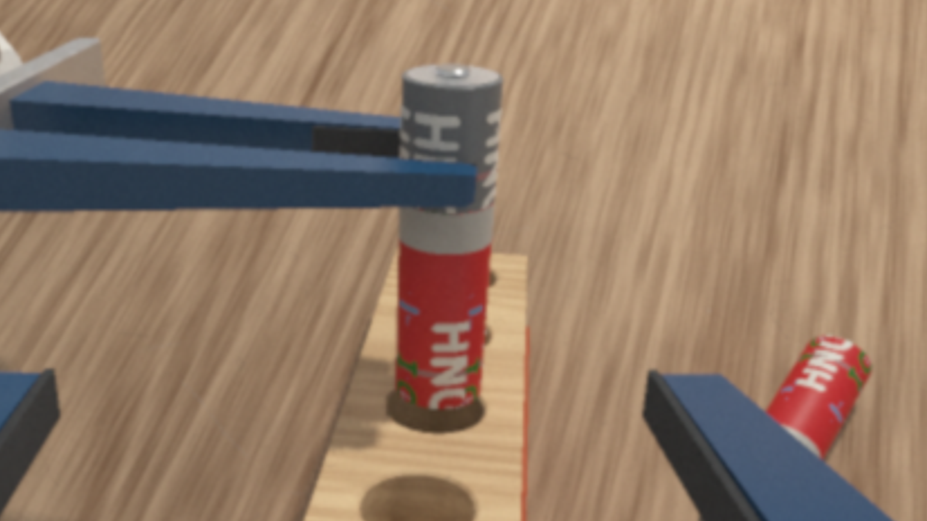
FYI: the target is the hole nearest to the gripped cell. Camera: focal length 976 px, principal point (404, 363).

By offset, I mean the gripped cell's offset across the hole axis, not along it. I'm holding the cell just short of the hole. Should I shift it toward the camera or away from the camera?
I should shift it toward the camera.
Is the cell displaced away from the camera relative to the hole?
Yes
